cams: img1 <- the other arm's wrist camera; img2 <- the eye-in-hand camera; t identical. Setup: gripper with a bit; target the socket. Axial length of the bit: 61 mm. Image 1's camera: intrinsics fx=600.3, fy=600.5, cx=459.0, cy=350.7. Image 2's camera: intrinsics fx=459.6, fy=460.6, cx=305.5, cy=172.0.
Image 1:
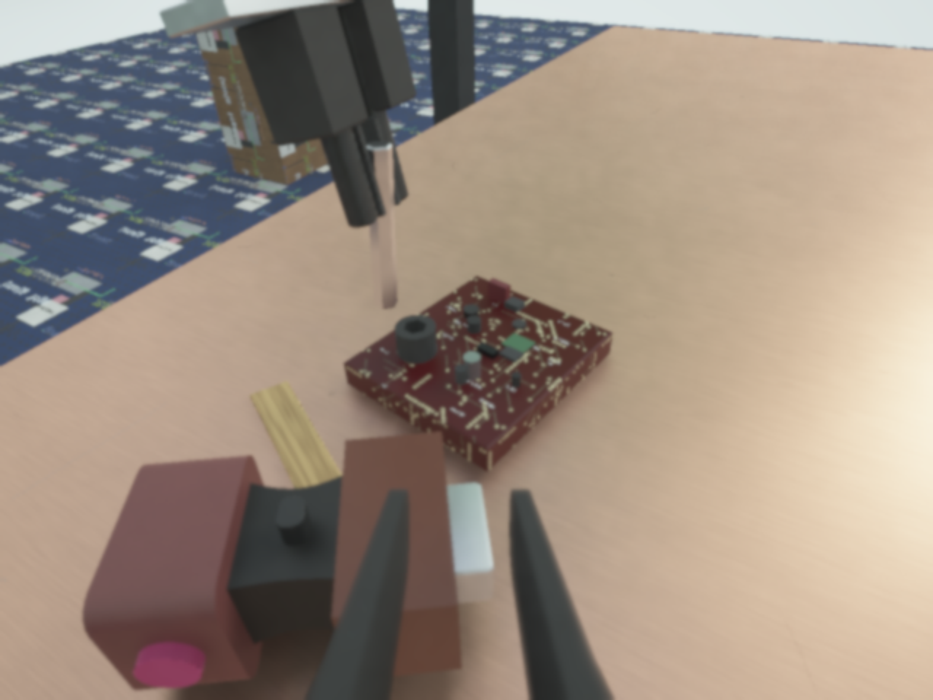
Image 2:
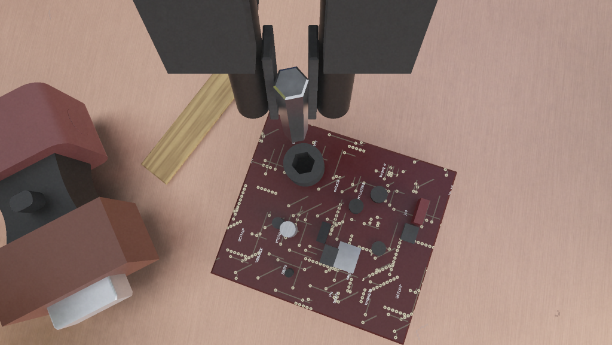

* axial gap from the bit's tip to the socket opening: 9.5 mm
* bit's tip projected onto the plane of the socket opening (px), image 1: [388, 324]
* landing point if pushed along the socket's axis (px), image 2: [298, 137]
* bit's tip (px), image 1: [386, 304]
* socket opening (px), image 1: [415, 326]
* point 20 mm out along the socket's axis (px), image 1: [411, 283]
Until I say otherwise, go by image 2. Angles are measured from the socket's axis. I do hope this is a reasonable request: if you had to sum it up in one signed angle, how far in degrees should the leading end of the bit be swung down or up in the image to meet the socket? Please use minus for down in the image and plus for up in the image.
-2°
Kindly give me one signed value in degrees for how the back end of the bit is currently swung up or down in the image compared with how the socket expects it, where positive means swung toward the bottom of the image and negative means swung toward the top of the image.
+2°
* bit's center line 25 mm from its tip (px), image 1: [383, 244]
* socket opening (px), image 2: [303, 163]
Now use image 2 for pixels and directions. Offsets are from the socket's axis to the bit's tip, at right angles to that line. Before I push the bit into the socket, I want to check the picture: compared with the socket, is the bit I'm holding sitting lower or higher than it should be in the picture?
higher
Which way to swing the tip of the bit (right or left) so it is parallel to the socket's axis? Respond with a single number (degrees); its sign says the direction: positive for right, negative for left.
5
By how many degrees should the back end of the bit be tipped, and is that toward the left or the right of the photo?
5°, toward the left.
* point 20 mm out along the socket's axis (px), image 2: [298, 153]
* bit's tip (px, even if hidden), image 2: [296, 131]
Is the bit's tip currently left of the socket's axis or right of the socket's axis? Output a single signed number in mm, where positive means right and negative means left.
-2.0
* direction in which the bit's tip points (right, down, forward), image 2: [0.00, 0.12, 0.99]
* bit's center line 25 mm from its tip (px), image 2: [294, 116]
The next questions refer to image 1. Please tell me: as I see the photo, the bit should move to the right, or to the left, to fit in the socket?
To the right
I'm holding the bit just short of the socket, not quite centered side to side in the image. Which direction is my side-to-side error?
Leftward.
